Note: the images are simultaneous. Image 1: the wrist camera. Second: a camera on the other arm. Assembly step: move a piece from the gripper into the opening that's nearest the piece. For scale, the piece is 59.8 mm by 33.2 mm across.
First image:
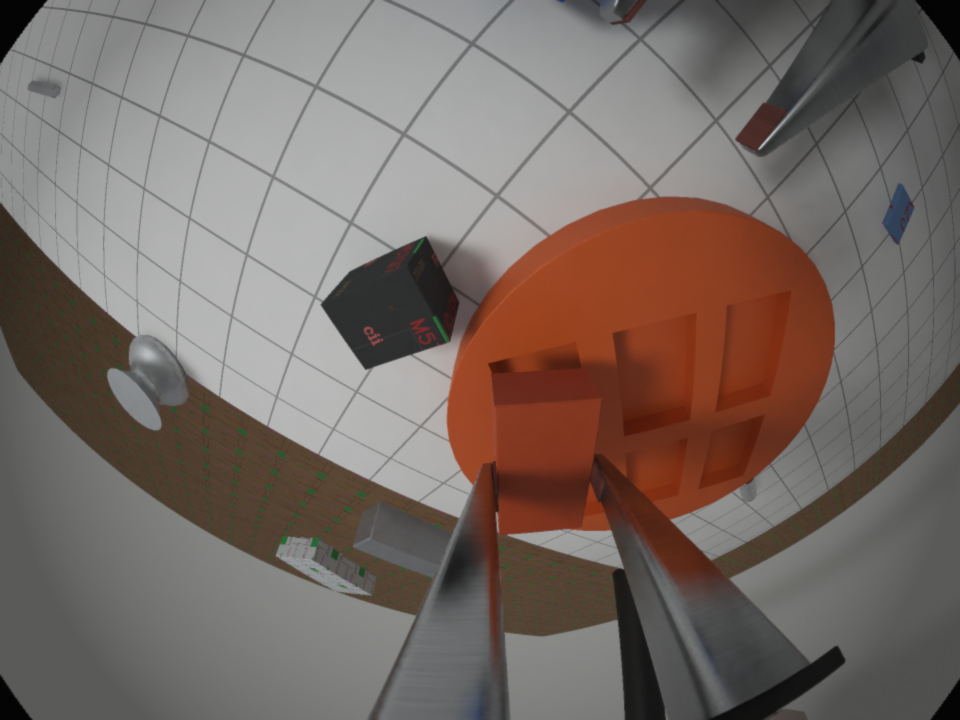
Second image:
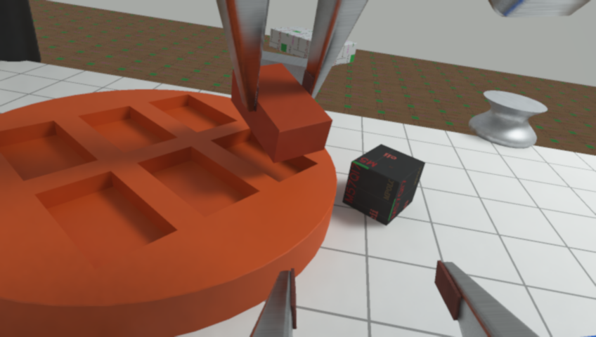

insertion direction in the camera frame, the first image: [0.06, -0.62, 0.78]
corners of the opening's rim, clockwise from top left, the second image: (210, 140), (251, 127), (318, 163), (278, 182)
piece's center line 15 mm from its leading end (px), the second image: (278, 104)
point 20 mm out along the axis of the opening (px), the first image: (552, 444)
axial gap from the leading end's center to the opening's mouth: 18 mm
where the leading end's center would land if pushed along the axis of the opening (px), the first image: (533, 407)
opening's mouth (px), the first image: (548, 408)
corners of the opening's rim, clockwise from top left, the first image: (487, 363), (576, 341), (596, 443), (527, 456)
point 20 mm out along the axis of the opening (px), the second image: (265, 122)
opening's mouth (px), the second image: (263, 151)

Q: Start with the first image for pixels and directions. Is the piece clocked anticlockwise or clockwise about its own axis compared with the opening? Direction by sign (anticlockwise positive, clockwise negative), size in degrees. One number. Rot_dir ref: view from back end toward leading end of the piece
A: -16.3

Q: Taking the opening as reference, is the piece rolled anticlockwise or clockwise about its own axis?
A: clockwise
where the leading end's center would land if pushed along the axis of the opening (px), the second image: (272, 150)
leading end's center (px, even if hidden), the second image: (275, 124)

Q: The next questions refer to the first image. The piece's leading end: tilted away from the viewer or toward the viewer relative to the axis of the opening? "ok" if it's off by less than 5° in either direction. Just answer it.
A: away

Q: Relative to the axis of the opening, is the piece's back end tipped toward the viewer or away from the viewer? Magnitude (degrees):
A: 13.1° toward
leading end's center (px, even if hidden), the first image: (535, 439)
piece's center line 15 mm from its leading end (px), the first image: (541, 463)

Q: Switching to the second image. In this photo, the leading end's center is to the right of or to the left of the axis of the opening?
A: right

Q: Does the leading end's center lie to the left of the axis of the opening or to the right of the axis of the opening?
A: right
